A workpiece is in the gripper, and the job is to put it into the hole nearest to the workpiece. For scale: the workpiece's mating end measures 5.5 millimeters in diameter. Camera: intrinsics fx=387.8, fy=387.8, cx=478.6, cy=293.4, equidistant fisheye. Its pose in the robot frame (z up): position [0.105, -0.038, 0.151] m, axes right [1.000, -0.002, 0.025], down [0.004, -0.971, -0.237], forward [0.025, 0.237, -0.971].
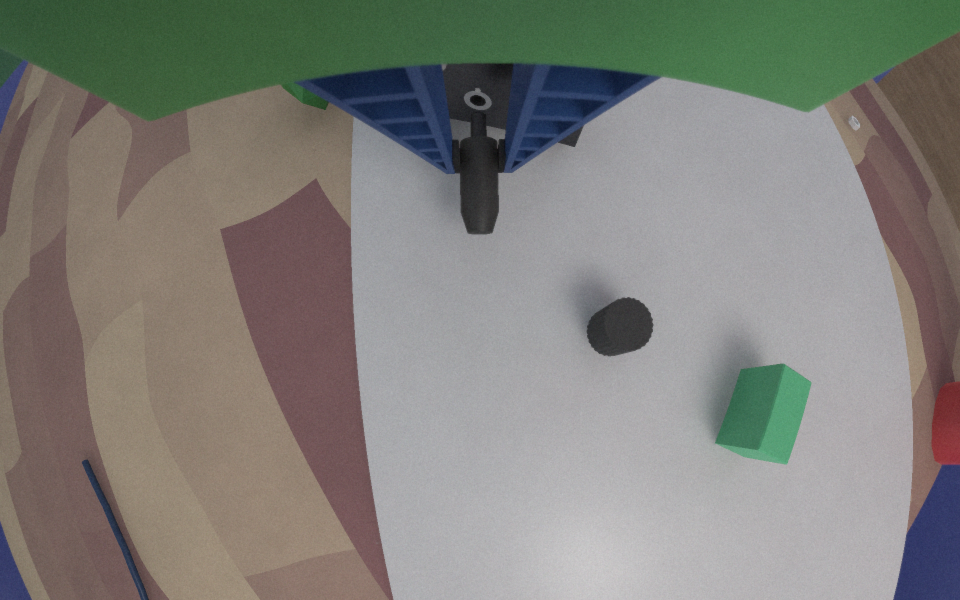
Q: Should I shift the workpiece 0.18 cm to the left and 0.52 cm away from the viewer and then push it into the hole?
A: No. Tilt the workpiece's rear end 17° to the left and 12° toward the viewer, pivoting on its tip. Then make that move, and guide it straight in.

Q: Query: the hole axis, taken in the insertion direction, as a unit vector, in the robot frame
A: [0.25, 0.97, 0.00]

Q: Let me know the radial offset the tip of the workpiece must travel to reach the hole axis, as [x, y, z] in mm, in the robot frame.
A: [-2.6, 0.7, -4.8]

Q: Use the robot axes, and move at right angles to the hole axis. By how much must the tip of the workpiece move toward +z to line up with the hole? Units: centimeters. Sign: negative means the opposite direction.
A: -0.48

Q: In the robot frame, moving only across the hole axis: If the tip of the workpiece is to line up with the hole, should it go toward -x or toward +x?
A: -x

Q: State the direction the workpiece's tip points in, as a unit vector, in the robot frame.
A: [-0.02, 0.97, 0.25]

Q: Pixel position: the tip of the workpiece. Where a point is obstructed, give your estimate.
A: [478, 114]

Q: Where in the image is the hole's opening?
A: [477, 100]

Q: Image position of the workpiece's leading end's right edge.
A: [483, 114]

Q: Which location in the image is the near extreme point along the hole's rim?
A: [479, 95]

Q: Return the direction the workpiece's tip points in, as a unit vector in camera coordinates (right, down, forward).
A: [-0.01, -1.00, -0.01]

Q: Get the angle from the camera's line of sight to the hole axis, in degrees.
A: 49°

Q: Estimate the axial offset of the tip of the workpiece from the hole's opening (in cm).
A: 1.04 cm

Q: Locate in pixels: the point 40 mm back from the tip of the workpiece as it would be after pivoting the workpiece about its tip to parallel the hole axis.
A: [445, 214]

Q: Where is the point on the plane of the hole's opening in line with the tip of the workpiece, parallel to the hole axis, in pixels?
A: [485, 93]

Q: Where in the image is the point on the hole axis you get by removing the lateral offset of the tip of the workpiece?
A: [470, 120]
